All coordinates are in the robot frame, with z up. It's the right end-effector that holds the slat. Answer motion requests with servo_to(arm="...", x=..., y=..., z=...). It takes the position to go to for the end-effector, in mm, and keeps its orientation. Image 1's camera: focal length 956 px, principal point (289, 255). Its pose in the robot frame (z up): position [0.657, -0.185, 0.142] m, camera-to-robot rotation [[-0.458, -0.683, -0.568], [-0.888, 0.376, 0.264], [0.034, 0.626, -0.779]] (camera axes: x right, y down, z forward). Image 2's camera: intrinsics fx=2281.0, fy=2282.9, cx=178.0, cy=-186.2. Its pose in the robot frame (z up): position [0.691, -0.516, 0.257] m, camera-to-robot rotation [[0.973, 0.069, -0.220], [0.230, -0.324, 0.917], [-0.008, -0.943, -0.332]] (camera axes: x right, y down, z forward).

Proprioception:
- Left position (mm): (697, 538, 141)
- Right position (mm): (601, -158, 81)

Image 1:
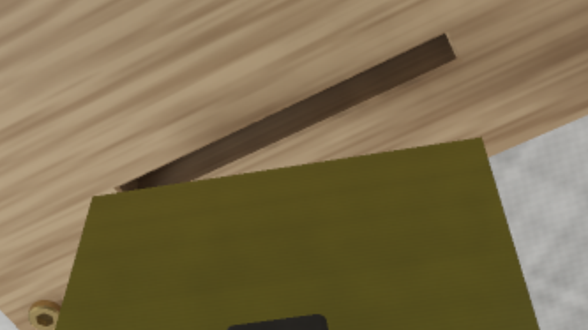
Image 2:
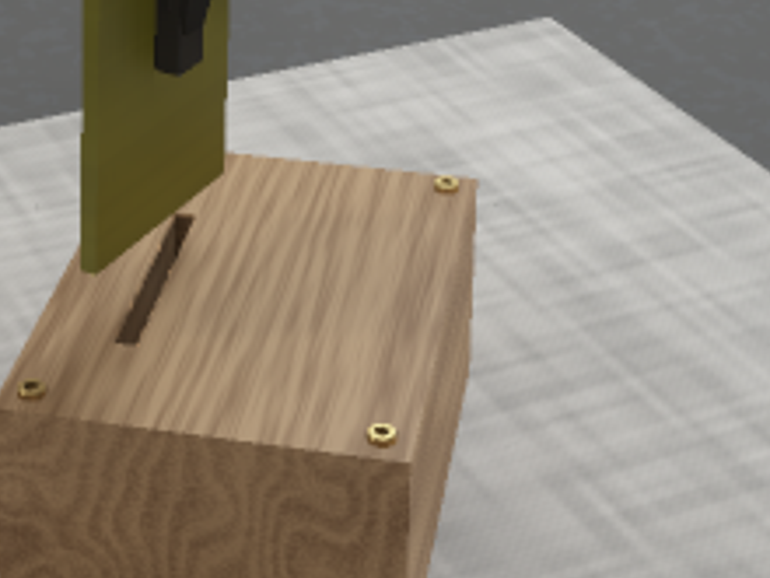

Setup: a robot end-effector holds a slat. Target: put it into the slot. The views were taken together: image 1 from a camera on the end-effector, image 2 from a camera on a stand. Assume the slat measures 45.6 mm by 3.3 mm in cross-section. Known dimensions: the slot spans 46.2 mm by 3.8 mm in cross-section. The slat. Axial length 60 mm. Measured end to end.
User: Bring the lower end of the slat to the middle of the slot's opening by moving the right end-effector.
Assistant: servo_to(arm="right", x=601, y=-158, z=69)
